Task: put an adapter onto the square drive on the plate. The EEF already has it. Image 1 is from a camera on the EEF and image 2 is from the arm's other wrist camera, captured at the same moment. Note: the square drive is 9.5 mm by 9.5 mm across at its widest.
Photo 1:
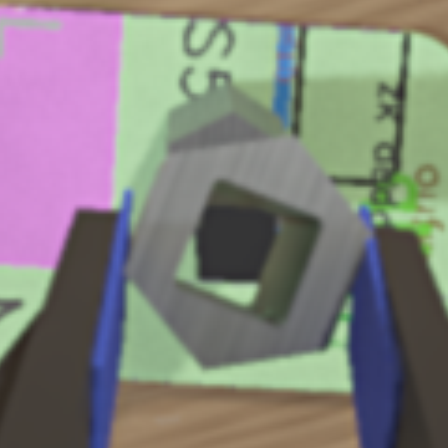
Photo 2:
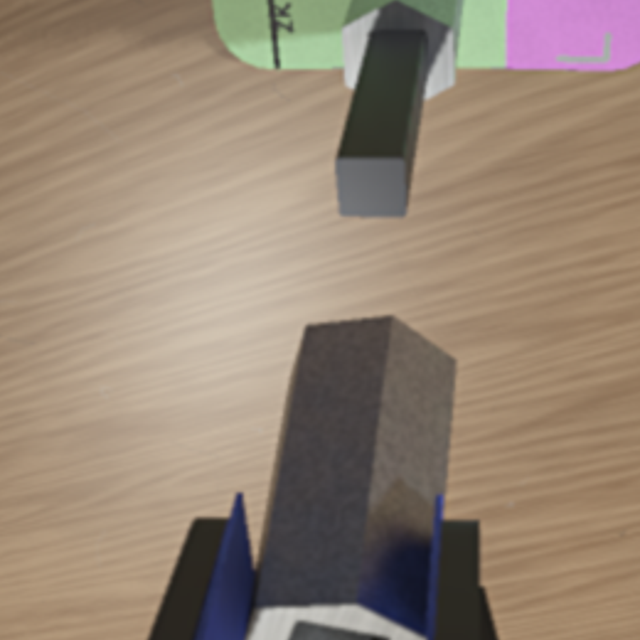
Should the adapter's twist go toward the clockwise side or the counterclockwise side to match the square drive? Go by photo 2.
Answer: counterclockwise

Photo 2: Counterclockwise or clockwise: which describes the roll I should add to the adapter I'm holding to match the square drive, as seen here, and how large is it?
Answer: Counterclockwise, 18°.

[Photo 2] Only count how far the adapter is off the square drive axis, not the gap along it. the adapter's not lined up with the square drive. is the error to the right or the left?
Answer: to the right

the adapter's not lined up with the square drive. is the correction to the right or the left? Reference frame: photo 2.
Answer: to the left

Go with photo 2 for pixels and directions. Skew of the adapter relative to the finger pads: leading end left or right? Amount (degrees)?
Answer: Right, 3°

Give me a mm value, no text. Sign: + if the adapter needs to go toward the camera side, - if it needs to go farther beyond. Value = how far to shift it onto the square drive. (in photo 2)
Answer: 6

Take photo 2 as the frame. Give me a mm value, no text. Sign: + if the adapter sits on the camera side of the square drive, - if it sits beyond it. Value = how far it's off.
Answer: -6

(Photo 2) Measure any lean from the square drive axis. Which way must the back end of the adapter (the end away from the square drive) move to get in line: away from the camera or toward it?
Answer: Toward it

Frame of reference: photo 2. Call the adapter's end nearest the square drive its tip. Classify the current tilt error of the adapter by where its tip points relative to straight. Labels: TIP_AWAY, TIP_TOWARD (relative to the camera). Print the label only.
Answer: TIP_TOWARD
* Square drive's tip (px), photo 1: [237, 245]
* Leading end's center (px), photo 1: [222, 244]
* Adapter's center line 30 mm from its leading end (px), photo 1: [243, 251]
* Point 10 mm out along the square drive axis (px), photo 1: [239, 263]
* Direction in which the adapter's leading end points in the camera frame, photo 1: [-0.10, 0.08, 0.99]
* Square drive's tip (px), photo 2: [371, 188]
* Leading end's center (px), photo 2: [372, 366]
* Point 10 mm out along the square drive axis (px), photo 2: [362, 229]
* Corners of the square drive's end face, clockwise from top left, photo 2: [333, 158], [404, 158], [407, 217], [339, 217]
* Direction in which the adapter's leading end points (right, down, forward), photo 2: [0.04, -0.80, 0.59]
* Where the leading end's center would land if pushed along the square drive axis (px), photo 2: [394, 226]
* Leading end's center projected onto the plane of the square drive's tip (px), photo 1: [216, 192]

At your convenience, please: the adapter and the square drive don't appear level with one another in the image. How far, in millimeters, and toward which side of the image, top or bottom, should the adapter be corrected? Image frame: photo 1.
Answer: Toward the bottom, 7 mm
